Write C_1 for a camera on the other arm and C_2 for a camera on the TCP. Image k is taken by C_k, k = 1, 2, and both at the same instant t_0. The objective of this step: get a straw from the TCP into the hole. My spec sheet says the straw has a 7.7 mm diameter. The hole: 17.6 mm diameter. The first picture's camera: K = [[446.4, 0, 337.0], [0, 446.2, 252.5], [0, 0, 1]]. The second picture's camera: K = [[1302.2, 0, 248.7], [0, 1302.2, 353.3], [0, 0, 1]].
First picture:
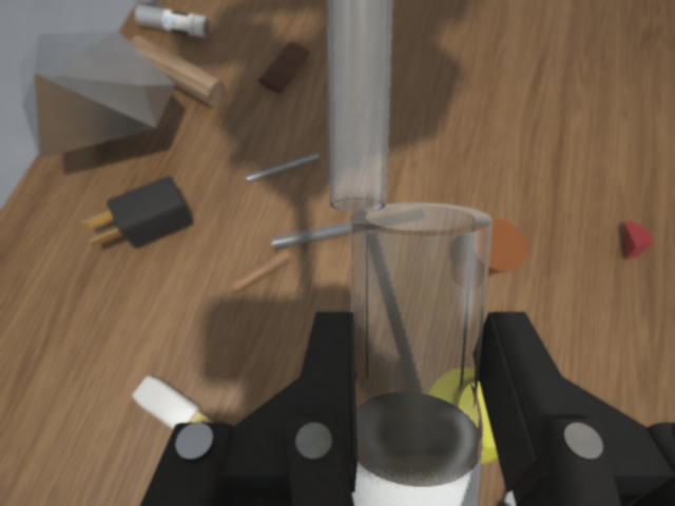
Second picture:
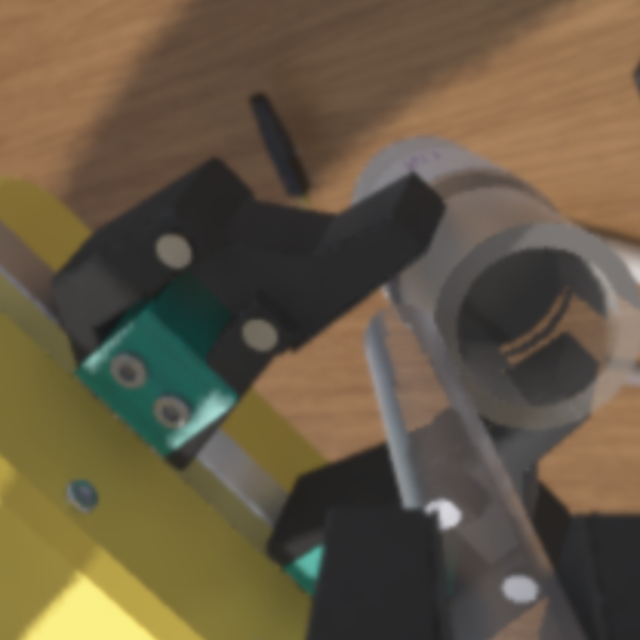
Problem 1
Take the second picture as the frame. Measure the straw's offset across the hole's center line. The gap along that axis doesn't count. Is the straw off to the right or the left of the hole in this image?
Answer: The left
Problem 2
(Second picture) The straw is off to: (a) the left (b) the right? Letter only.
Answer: a
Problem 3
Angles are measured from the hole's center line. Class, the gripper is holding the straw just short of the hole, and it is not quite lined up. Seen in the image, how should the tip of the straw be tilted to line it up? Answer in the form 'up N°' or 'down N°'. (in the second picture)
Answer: down 2°
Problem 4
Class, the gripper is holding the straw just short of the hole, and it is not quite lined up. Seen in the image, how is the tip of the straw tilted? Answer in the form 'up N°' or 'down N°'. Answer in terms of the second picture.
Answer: up 2°
